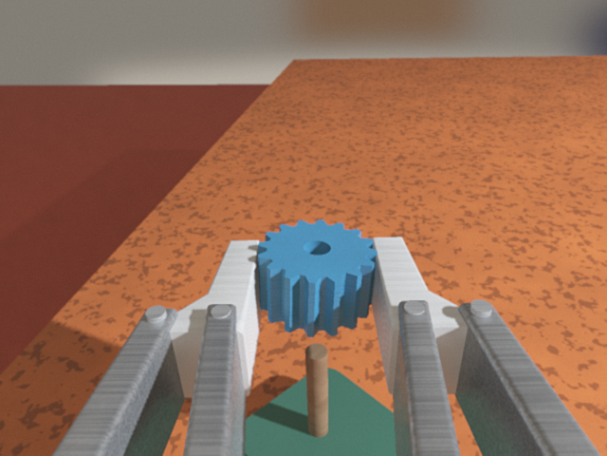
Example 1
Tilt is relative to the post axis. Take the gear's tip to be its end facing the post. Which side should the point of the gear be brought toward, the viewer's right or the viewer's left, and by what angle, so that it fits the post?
The viewer's right, 3°
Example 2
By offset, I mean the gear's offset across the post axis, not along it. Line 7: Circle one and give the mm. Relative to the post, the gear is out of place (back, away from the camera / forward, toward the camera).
Forward, toward the camera, 1.5 mm
